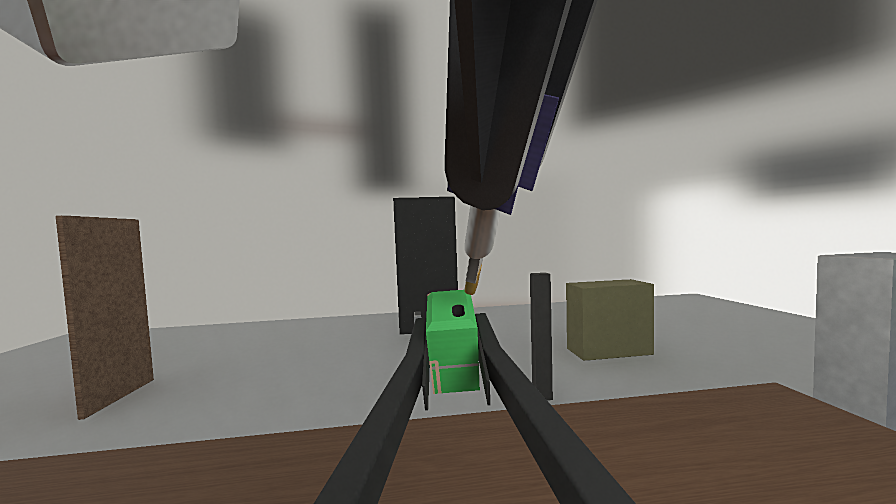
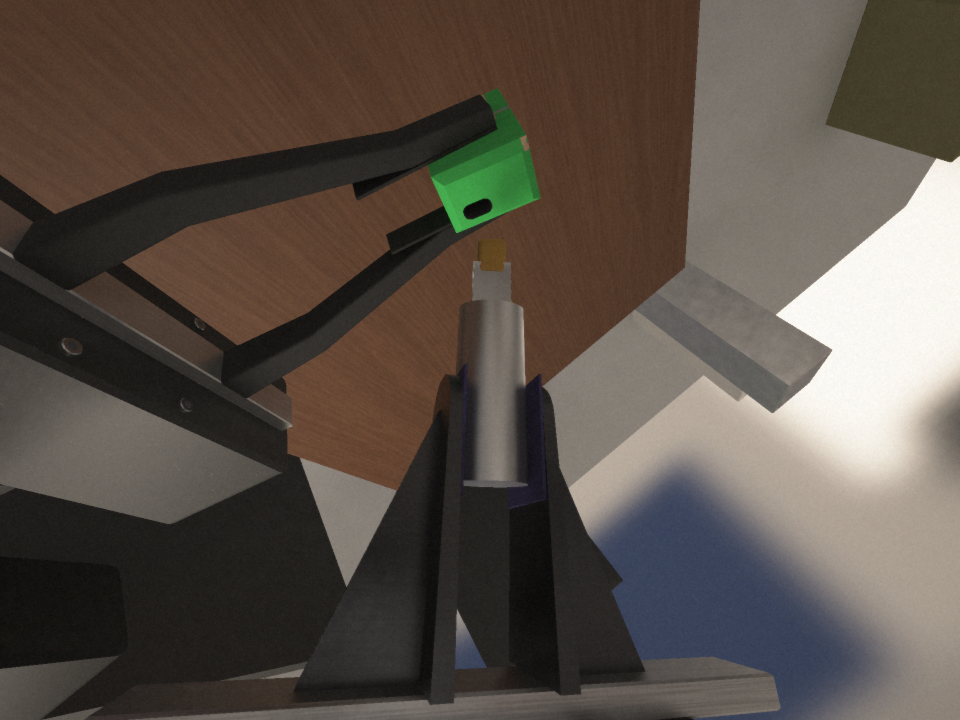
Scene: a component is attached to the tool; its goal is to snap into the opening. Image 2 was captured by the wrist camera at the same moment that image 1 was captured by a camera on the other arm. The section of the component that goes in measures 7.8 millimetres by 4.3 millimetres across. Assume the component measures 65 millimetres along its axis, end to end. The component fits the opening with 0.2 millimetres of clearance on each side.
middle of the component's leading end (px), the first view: (471, 287)
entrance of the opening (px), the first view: (458, 310)
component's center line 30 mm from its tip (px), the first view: (482, 223)
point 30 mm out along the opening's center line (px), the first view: (453, 240)
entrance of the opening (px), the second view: (477, 209)
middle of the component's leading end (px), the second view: (492, 243)
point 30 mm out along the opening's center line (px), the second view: (503, 278)
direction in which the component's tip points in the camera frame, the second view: [0.02, -0.91, 0.42]
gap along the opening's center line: 10 mm
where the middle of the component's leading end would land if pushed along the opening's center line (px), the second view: (484, 223)
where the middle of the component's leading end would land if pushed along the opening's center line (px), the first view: (472, 309)
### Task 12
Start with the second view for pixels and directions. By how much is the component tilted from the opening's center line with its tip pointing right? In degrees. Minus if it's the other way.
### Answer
+16
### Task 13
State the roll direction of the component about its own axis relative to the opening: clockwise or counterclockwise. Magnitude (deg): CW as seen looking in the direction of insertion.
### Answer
clockwise, 20°
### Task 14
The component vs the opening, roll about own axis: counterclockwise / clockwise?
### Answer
clockwise
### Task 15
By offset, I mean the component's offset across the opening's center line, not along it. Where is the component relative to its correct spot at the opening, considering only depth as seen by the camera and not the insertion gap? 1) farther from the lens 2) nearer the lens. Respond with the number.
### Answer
1
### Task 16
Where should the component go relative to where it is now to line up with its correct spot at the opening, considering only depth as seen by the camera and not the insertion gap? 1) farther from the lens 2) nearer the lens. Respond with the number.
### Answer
2
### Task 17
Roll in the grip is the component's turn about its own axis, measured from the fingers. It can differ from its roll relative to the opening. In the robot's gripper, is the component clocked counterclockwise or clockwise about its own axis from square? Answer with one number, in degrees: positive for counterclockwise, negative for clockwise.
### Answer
+14
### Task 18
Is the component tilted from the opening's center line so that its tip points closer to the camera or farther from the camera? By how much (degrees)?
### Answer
closer, 8°
